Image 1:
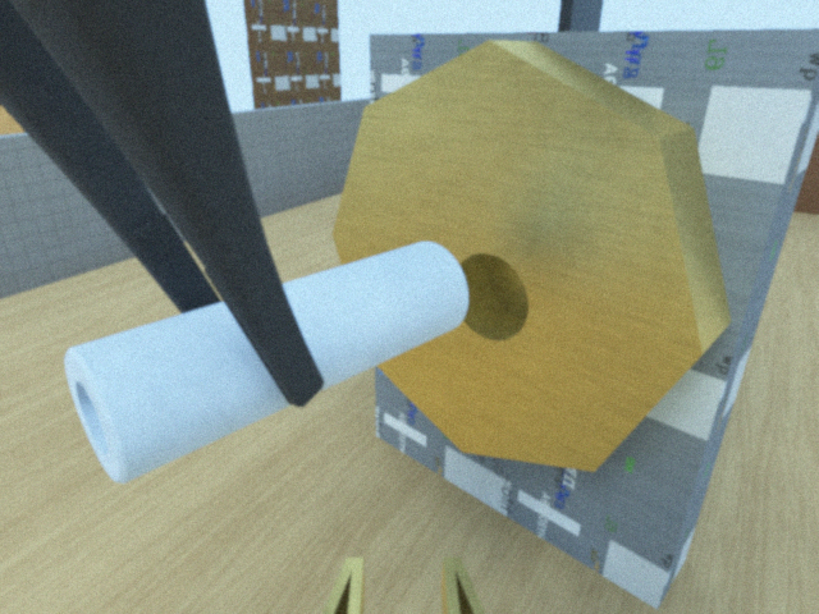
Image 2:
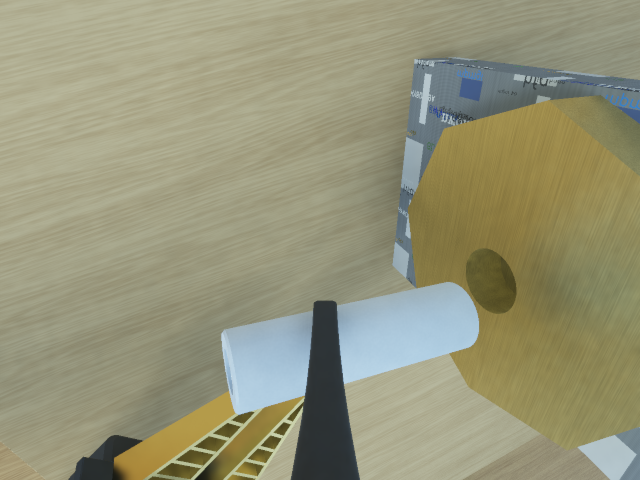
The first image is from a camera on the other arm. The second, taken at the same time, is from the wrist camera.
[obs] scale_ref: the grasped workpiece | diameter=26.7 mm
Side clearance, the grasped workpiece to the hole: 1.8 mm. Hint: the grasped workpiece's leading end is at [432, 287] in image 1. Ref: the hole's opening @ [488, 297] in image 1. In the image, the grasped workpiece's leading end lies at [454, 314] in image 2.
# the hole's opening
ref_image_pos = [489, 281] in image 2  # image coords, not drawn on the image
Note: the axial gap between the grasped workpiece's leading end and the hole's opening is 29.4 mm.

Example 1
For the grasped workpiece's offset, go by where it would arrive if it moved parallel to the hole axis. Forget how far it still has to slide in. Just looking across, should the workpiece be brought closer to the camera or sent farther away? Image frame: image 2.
farther away

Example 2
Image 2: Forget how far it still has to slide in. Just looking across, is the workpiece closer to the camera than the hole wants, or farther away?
closer

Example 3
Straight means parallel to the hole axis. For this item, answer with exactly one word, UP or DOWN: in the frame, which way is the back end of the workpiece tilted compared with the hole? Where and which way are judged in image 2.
UP

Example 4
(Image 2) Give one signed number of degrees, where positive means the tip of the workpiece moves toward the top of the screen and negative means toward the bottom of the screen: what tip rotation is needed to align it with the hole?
2

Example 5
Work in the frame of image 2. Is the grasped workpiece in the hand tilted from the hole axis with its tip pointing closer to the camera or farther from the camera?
farther

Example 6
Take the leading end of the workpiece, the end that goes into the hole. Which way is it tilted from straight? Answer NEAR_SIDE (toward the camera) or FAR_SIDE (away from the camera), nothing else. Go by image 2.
FAR_SIDE

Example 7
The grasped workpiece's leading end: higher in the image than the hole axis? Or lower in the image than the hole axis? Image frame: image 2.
lower

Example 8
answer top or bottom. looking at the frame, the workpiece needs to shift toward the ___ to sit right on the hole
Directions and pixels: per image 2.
top

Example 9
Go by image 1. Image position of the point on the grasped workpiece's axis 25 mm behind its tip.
[365, 312]

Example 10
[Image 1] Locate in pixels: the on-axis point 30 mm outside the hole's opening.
[429, 327]

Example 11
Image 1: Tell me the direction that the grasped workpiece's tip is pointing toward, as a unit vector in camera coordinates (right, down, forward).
[0.72, -0.29, 0.64]

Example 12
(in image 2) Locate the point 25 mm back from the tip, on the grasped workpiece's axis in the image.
[401, 328]

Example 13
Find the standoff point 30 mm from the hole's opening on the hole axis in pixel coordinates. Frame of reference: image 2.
[434, 296]

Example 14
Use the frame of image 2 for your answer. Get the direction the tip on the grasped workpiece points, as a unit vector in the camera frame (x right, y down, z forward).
[0.93, -0.14, 0.35]

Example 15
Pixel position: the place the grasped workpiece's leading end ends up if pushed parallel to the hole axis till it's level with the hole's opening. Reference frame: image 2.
[510, 297]

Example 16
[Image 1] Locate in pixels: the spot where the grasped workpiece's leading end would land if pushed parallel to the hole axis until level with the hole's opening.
[491, 261]

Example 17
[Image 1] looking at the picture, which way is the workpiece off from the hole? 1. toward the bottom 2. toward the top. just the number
2

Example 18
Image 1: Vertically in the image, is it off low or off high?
High
